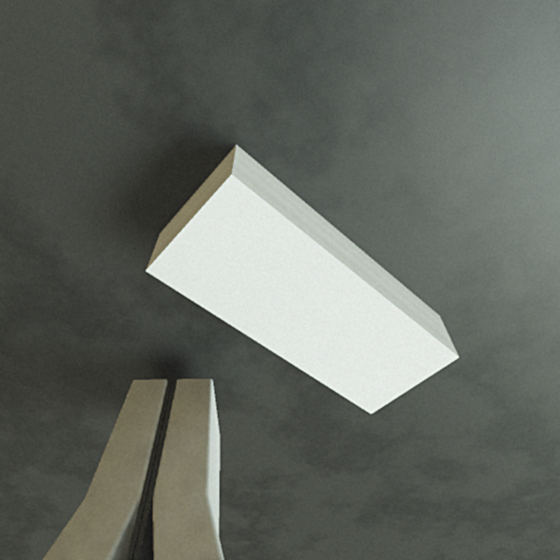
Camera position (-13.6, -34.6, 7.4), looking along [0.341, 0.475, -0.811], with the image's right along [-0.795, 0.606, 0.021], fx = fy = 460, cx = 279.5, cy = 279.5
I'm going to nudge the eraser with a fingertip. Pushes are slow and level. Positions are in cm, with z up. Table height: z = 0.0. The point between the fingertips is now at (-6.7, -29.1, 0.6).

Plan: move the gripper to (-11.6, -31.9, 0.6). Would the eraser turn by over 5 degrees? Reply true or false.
true
